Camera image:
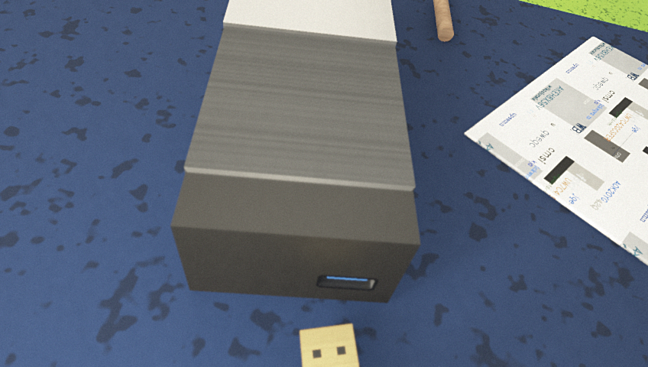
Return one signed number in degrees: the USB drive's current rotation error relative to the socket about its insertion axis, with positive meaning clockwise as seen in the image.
-8
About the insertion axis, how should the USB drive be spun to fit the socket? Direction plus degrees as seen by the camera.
CW 8°
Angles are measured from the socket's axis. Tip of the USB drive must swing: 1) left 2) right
2
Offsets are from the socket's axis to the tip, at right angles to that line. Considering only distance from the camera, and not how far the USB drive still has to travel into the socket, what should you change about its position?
Move it closer to the camera
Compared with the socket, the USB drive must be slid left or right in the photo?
Right
